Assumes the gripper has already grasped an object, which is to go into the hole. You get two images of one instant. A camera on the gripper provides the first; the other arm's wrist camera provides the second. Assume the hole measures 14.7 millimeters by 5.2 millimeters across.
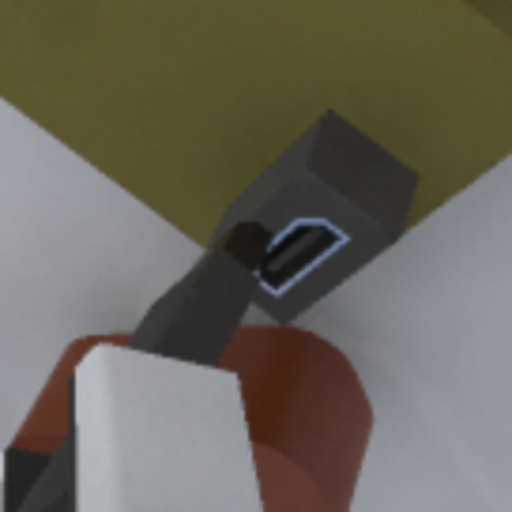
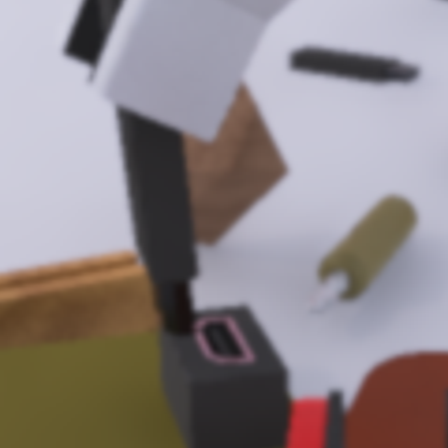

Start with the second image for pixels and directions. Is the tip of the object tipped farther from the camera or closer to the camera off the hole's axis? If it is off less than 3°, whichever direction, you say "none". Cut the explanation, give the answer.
none
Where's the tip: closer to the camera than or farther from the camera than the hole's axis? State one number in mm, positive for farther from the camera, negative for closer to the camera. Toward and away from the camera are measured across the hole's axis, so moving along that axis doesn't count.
-2.7
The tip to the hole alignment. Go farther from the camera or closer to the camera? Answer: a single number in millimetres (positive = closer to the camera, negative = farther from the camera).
-2.7
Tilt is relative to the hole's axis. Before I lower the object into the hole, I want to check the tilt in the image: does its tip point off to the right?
Yes
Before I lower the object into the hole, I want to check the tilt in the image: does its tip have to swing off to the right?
No
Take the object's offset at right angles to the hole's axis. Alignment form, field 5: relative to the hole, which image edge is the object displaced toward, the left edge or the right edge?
Left edge
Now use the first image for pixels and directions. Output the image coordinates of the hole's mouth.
(292, 254)
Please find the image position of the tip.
(230, 250)
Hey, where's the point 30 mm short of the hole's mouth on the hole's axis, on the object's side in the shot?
(224, 420)
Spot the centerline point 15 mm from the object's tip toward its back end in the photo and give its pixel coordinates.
(187, 323)
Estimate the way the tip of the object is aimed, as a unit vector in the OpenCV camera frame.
[0.48, -0.55, 0.68]
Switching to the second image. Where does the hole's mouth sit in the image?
(220, 339)
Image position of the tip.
(173, 317)
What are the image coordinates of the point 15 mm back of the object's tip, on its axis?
(161, 225)
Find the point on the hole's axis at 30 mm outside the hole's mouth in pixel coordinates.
(216, 153)
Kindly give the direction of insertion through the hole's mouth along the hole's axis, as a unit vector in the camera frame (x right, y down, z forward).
[-0.04, 0.88, 0.47]
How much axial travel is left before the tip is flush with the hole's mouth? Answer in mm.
5.3 mm
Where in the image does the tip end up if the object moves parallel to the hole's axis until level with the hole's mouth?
(175, 349)
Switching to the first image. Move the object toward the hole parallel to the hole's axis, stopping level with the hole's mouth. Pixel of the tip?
(242, 225)
